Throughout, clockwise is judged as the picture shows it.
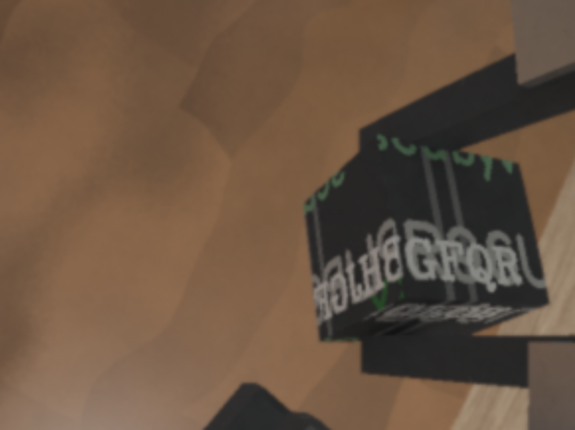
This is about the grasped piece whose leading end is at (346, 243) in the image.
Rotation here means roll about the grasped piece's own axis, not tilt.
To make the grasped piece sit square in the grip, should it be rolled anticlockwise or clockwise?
Clockwise

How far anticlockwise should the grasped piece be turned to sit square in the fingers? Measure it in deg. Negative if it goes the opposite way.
-14
